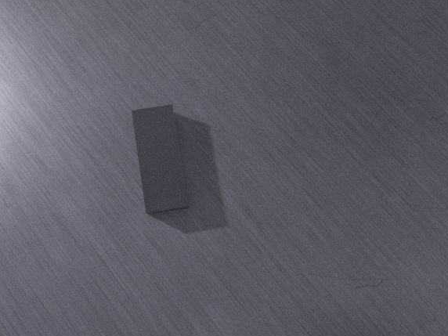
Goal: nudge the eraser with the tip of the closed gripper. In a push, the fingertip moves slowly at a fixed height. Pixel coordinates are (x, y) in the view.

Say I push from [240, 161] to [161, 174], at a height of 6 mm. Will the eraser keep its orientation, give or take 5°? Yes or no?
No
